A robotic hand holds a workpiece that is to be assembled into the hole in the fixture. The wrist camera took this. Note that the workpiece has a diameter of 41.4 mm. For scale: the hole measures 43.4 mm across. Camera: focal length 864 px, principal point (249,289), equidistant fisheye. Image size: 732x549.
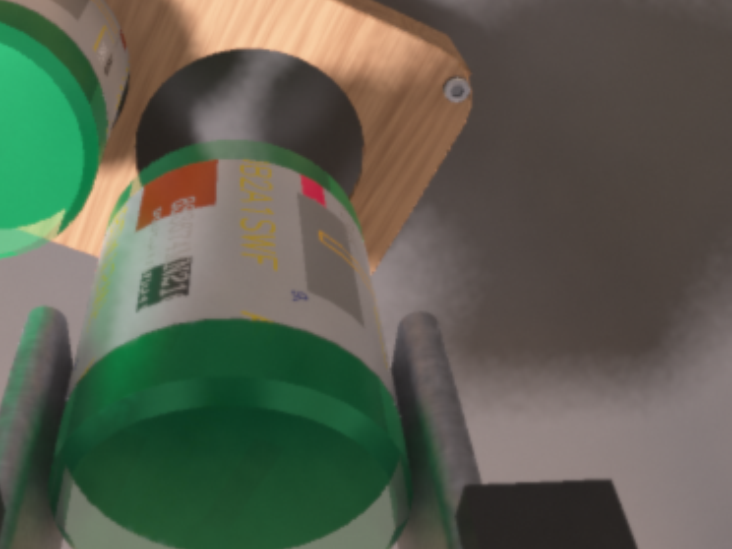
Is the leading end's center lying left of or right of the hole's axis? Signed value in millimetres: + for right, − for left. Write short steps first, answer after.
Leading end at (233,249), hole at (249,156)
Gap along the axis ≈ 28.1 mm
Pushed straight in, it lands at (234,168)
Its miss has a component of 14.7 px left
Scale that way ≈ 5.32 px/mm
Offset = 14.7 / 5.32 = 2.8 mm
Answer: -2.8
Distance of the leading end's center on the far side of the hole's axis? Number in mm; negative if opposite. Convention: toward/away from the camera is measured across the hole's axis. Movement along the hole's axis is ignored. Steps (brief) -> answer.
Leading end at (233,249), hole at (249,156)
Gap along the axis ≈ 28.1 mm
Pushed straight in, it lands at (234,168)
Its miss has a component of 11.5 px farther from the camera
Scale that way ≈ 4.71 px/mm
Offset = 11.5 / 4.71 = 2.4 mm
Answer: 2.4
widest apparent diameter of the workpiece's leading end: 230 px
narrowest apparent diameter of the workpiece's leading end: 193 px
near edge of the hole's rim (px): (250,48)
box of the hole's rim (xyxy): [134, 48, 364, 253]
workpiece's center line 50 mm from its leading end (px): (230,486)
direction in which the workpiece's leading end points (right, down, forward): [-0.01, -0.59, 0.81]
